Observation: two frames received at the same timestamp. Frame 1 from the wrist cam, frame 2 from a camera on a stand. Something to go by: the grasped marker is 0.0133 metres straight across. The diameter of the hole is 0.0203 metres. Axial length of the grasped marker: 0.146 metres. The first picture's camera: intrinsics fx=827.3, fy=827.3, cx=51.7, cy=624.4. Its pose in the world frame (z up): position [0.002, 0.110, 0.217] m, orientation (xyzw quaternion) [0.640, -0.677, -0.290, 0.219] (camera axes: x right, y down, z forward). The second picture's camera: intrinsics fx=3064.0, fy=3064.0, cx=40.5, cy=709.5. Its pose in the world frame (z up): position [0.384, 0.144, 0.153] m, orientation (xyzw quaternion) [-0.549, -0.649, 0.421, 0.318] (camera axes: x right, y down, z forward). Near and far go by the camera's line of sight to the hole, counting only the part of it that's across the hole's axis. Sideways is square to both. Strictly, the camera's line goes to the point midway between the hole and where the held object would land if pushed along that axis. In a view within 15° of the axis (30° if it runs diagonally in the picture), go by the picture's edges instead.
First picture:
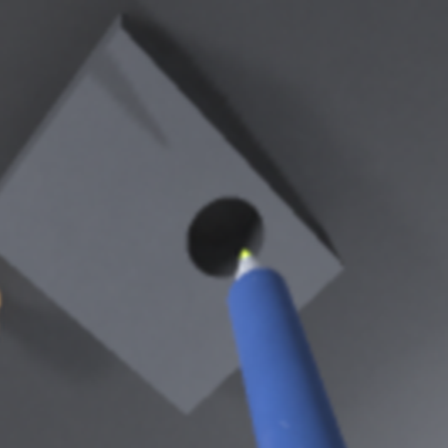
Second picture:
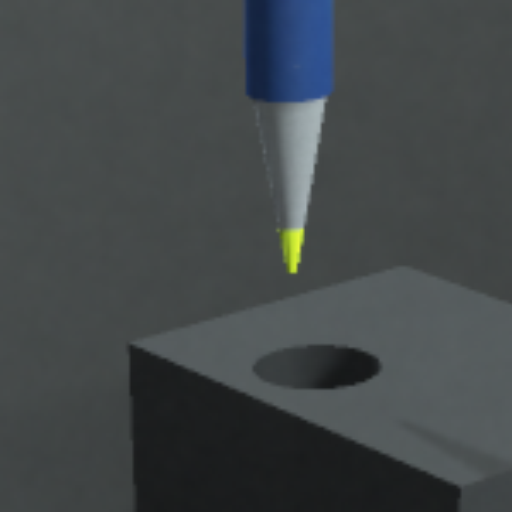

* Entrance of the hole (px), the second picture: [317, 366]
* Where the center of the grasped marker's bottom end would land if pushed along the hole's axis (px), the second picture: [293, 369]
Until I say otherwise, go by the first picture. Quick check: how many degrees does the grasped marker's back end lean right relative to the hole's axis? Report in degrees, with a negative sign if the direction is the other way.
0
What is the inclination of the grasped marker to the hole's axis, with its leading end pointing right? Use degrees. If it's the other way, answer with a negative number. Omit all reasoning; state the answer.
0
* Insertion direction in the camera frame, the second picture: [0.05, 0.89, 0.44]
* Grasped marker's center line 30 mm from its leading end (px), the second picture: [289, 81]
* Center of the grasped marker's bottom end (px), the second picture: [291, 271]
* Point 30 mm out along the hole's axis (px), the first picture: [235, 280]
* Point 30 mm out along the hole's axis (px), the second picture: [315, 182]
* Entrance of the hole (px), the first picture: [225, 238]
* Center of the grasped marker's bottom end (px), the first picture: [245, 253]
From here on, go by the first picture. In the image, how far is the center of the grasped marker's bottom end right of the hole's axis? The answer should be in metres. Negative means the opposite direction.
0.0038
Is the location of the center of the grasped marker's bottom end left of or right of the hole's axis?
Right
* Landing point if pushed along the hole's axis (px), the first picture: [239, 232]
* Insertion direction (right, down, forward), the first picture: [0.07, -0.67, 0.74]
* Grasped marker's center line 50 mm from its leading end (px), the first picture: [269, 337]
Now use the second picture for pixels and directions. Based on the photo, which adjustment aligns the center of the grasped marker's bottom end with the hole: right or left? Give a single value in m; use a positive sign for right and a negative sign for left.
0.0038
